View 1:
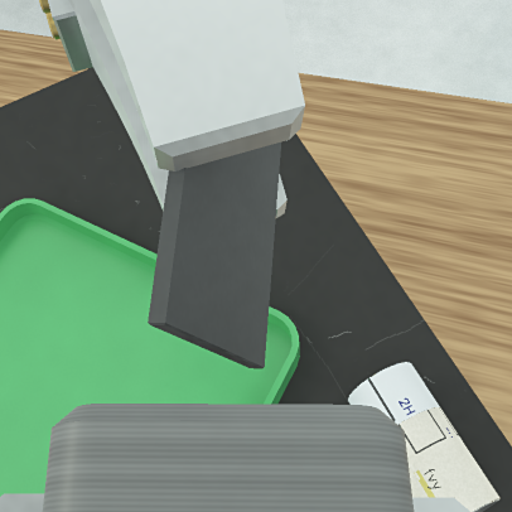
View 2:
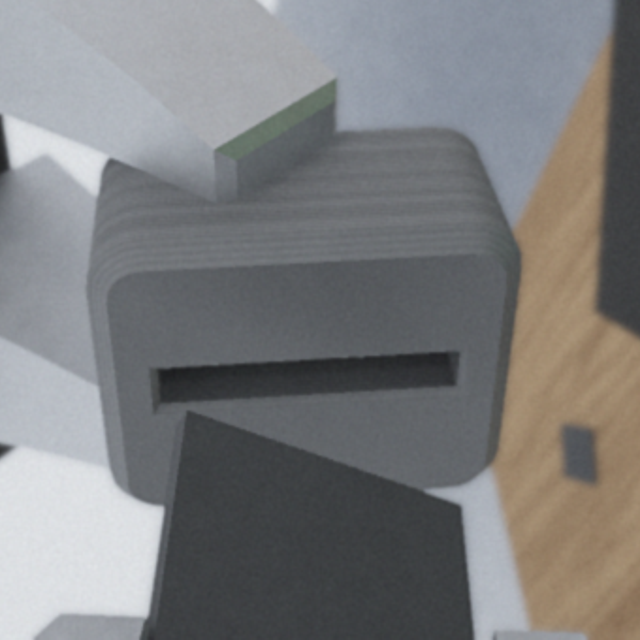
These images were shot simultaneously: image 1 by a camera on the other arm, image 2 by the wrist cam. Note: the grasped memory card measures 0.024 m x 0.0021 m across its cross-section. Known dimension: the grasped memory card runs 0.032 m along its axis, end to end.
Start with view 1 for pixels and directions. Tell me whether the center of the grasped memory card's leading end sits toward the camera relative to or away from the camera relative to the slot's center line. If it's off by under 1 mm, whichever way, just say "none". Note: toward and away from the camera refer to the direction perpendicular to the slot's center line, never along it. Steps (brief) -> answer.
View 1: leading end at (212, 349), slot at (219, 439)
View 2: leading end at (322, 463), slot at (310, 382)
Let g be the gap along the axis, d the offset away from view 1's camera, and s the offset to the right in view 1
s ≈ -0.8 mm
In view 1 it looks 9.6 mm out along the axis: 0.98 g - 0.18 d = 9.6
In view 2 it looks 0.1 mm across the axis (right is positive): 1.0 d - 0.08 s = 0.1
Solving: g = 9.8 mm, d = 0.0 mm
Final answer: none

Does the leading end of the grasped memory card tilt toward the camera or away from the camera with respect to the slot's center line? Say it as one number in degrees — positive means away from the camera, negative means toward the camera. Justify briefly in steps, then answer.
Leading end at (212, 349)
20 mm back along its center line: (229, 186)
If it were straight, that would be at (212, 193)
The difference has a component of 9.2 px toward the camera
At about 3.88 px/mm, that's 9.2 / 3.88 = 2.4 mm
Its tail end leans asin(2.4 / 20) = 7° that way, so its leading end points away from the camera
Final answer: 7

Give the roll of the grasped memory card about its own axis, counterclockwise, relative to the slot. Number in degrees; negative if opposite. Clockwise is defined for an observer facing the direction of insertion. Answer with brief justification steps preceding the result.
Across its leading end, its midline runs from (204, 349) to (220, 349)
Matched to the slot, that would run from (202, 348) to (221, 350)
So it's rolled about 27° clockwise
Final answer: -27

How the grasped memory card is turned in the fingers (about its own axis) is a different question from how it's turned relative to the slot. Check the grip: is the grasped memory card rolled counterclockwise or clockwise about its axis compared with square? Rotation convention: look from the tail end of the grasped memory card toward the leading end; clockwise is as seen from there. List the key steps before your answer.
Across its leading end, its midline runs from (204, 349) to (220, 349)
Square in the fingers, that would run from (202, 348) to (221, 350)
So it's rolled about 27° clockwise
Final answer: Clockwise

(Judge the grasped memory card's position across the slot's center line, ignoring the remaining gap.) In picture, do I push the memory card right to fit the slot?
Yes

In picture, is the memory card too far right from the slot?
No

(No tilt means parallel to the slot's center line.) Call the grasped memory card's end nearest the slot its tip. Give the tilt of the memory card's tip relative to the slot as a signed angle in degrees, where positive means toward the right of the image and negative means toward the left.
-6°

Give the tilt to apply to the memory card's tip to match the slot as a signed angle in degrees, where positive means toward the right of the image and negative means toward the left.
+6°
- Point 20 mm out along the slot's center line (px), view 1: (219, 264)
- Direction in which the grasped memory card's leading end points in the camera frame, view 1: [-0.11, 0.92, -0.38]
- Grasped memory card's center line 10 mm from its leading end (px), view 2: (320, 583)
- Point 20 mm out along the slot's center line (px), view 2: (337, 585)
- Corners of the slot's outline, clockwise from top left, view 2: (156, 373), (461, 355), (458, 391), (160, 409)
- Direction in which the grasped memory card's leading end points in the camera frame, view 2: [0.05, -0.60, 0.80]
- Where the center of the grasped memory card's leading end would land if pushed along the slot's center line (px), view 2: (311, 375)
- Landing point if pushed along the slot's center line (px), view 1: (211, 439)

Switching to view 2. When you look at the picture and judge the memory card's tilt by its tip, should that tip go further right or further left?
The tip should go further left.

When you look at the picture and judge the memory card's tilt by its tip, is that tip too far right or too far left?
The tip is too far right.
